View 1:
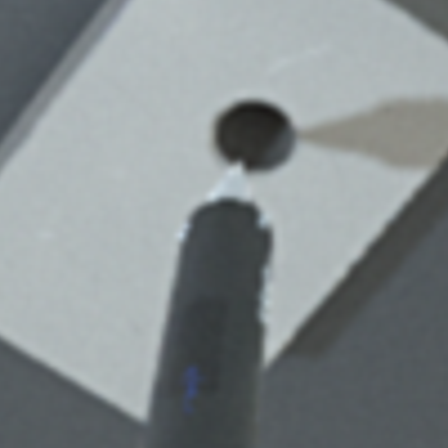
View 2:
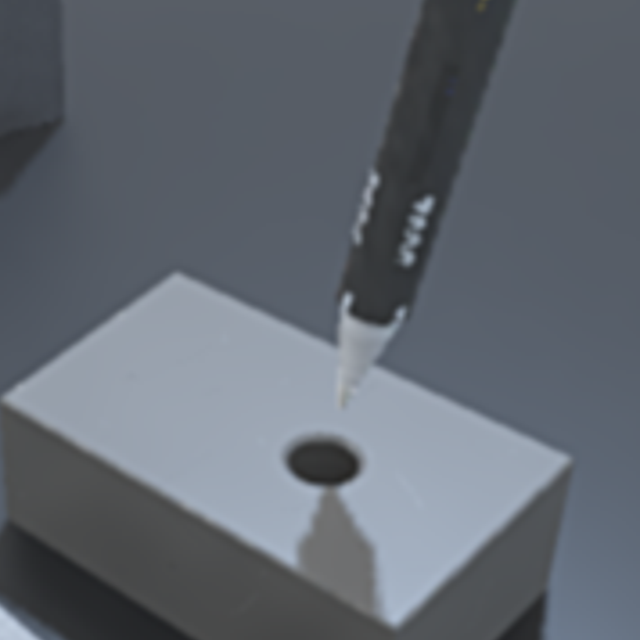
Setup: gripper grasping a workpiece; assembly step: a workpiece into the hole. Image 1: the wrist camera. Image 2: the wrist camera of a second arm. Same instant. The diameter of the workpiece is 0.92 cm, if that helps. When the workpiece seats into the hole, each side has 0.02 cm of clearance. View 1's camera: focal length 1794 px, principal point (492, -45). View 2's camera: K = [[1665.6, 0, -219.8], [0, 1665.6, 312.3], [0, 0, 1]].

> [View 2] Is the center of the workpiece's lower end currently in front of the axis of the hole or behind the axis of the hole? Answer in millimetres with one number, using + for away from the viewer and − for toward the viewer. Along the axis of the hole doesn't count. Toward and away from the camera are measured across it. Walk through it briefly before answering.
View 2: leading end at (341, 406), hole at (323, 459)
View 1: leading end at (237, 167), hole at (254, 140)
Let g be the gap along the axis, d the offset away from view 2's camera, and s the offset to the right in view 2
s ≈ 1.6 mm
In view 2 it looks 7.3 mm out along the axis: 0.74 g + 0.67 d = 7.3
In view 1 it looks -1.1 mm across the axis (right is positive): -0.98 d - 0.18 s = -1.1
Solving: g = 9.1 mm, d = 0.8 mm
So: 0.8
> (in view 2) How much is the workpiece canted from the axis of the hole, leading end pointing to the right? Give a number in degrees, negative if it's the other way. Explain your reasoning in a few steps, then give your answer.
Leading end at (341, 406)
50 mm back along its center line: (436, 104)
If it were straight, that would be at (372, 79)
The difference has a component of 65.1 px to the right
At about 9.32 px/mm, that's 65.1 / 9.32 = 7.0 mm
Its back end leans asin(7.0 / 50) = 8° that way, so its leading end points to the left
So: -8
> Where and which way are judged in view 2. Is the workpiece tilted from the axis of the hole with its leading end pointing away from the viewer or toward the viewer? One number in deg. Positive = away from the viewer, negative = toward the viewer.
5
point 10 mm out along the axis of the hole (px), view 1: (243, 183)
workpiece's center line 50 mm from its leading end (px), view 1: (207, 388)
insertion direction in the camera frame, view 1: [0.01, -0.39, 0.92]
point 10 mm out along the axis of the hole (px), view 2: (328, 404)
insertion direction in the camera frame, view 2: [0.13, 0.79, 0.60]
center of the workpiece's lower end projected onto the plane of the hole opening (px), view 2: (336, 457)
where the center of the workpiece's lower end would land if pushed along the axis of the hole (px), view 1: (248, 127)
